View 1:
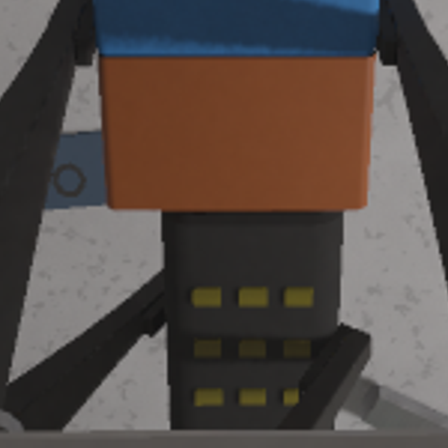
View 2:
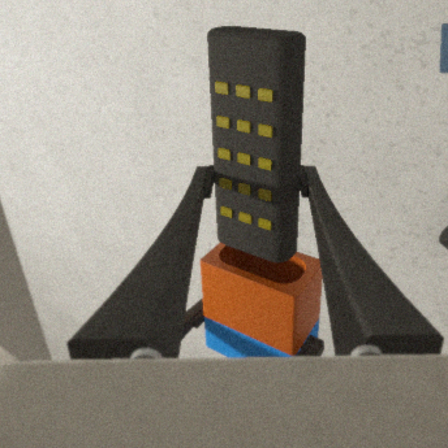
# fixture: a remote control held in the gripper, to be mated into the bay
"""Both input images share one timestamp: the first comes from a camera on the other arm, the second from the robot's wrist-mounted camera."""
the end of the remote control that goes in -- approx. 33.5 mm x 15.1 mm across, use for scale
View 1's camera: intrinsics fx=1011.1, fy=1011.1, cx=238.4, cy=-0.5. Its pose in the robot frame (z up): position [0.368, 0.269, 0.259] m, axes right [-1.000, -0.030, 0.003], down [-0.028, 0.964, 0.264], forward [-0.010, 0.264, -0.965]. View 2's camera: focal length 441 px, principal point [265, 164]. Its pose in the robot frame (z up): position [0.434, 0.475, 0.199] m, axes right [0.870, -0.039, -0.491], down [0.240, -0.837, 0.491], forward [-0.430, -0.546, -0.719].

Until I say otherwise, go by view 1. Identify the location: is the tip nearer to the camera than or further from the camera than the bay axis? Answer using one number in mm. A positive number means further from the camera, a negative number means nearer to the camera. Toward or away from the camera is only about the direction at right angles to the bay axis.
0.8
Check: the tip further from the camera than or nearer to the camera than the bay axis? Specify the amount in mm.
Further, 0.8 mm
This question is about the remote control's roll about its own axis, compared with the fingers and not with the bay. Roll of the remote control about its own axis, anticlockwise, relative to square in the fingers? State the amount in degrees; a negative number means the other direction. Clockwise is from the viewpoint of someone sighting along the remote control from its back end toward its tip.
-31
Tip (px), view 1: [252, 194]
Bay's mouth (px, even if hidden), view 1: [236, 169]
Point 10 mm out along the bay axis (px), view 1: [237, 215]
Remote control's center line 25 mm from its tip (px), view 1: [252, 302]
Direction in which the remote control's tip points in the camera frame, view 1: [0.00, -0.92, -0.40]
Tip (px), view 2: [256, 245]
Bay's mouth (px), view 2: [261, 260]
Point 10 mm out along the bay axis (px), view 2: [261, 239]
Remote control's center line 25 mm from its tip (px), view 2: [256, 190]
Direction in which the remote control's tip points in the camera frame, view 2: [0.00, 0.91, 0.42]
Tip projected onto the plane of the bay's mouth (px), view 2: [256, 257]
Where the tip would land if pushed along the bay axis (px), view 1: [252, 166]
